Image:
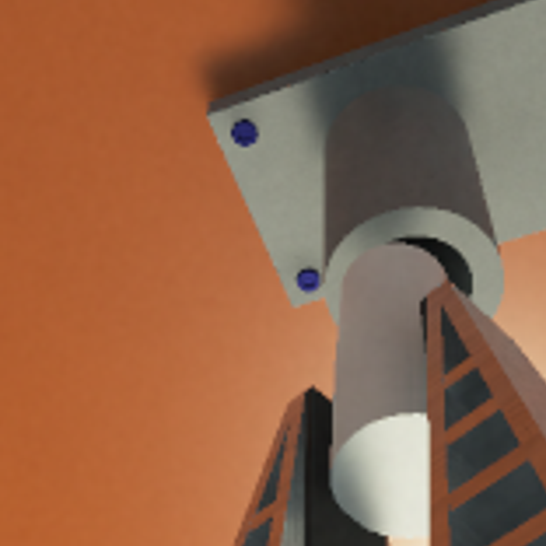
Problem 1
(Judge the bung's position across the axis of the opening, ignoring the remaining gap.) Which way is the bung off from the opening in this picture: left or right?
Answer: left
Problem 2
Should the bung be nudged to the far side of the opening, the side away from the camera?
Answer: Yes
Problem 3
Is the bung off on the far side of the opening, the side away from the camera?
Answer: No
